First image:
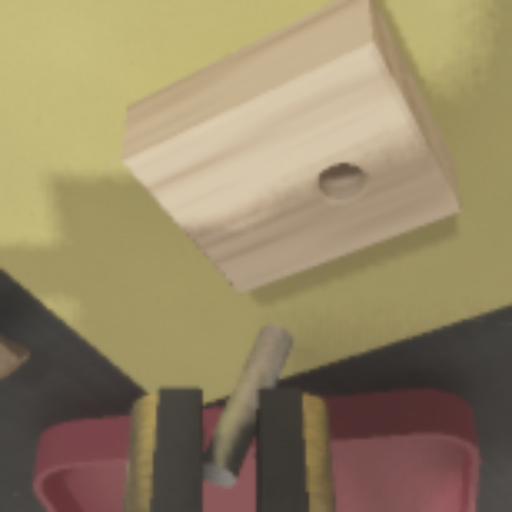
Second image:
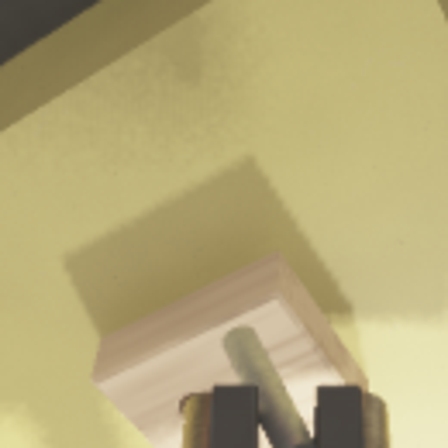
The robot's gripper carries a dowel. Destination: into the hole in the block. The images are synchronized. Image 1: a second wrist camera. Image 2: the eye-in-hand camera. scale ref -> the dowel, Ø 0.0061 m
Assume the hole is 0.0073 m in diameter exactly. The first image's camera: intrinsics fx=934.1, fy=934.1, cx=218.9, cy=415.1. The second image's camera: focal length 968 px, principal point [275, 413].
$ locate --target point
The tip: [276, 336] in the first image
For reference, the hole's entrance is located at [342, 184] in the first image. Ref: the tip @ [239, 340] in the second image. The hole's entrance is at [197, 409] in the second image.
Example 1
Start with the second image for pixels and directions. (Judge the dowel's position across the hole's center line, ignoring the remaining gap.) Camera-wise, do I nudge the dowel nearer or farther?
farther
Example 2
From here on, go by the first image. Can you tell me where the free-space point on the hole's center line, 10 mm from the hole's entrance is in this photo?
[346, 232]
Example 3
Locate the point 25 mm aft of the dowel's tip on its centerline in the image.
[224, 456]
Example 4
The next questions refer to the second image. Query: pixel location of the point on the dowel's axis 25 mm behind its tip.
[291, 441]
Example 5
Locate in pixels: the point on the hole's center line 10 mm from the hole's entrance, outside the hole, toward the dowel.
[193, 446]
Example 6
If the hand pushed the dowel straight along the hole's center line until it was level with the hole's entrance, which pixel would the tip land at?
[242, 303]
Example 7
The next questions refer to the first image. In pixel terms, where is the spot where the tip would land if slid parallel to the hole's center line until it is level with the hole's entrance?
[275, 289]
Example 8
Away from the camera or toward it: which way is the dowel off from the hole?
away
